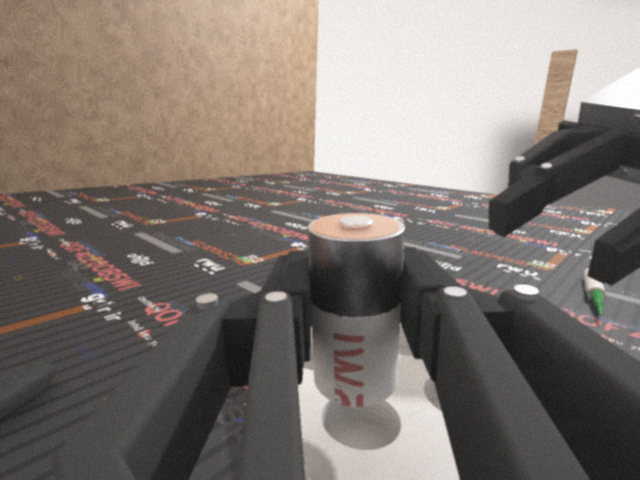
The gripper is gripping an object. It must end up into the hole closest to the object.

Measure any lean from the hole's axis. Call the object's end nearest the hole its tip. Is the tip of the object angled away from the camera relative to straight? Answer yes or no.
yes

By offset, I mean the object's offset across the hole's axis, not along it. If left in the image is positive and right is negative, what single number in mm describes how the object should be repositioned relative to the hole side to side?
-2.8 mm

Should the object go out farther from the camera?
Yes

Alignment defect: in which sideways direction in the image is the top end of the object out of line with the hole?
Left

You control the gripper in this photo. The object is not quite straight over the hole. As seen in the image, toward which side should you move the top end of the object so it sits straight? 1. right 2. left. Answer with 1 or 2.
1
